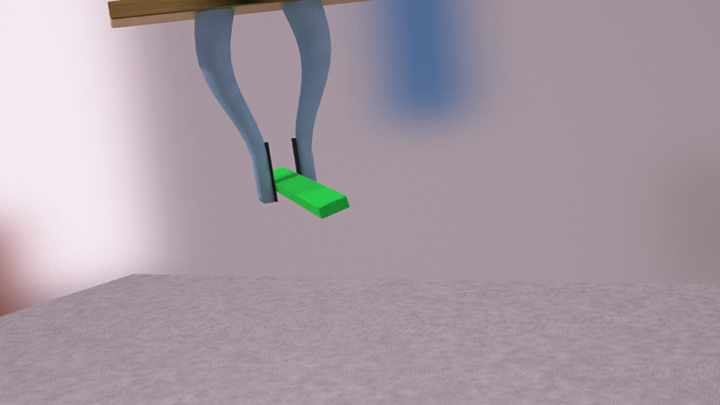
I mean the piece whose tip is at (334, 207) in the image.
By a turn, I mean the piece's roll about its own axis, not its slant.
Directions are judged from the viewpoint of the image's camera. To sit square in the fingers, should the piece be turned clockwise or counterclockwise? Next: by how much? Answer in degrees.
12° clockwise
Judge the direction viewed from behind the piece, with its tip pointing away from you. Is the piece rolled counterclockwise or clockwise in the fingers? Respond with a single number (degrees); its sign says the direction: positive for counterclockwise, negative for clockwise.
-12
